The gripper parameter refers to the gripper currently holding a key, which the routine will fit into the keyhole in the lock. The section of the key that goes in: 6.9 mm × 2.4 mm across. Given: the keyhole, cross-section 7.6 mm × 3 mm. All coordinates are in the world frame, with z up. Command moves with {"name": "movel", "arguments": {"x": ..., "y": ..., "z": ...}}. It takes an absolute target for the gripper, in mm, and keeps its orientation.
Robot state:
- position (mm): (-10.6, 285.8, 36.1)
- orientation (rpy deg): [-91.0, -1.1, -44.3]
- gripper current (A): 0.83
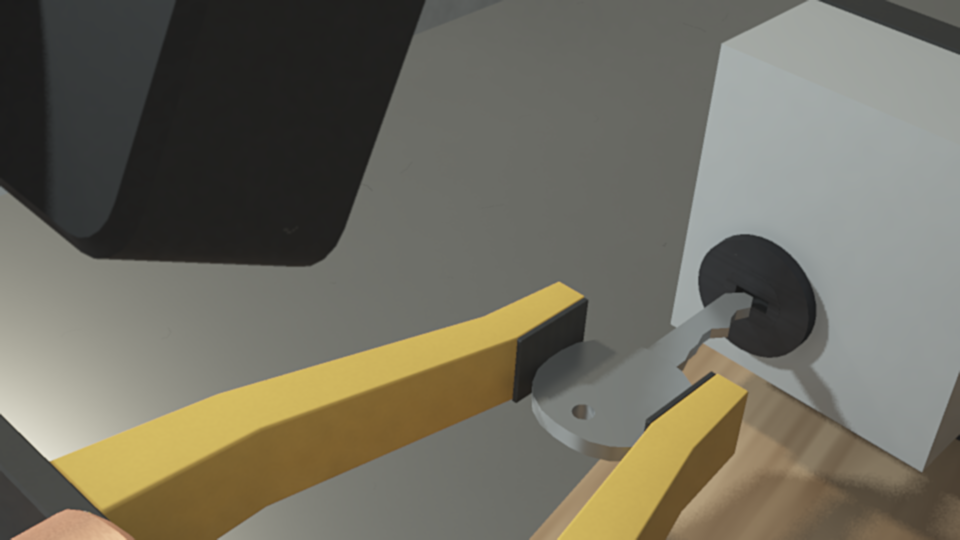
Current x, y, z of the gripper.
(-10.6, 285.8, 36.1)
